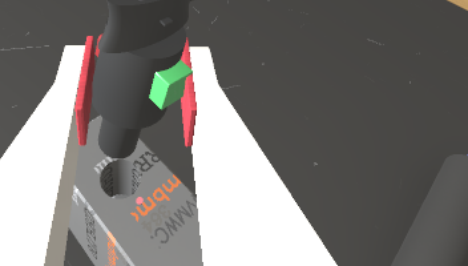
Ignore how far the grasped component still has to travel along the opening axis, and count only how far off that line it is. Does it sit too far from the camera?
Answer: Yes.
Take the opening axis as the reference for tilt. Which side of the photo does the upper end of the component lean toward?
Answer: The right.
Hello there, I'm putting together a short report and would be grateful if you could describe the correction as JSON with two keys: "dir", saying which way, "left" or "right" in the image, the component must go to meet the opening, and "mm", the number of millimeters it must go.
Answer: {"dir": "right", "mm": 0.7}
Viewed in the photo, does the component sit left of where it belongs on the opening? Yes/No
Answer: Yes
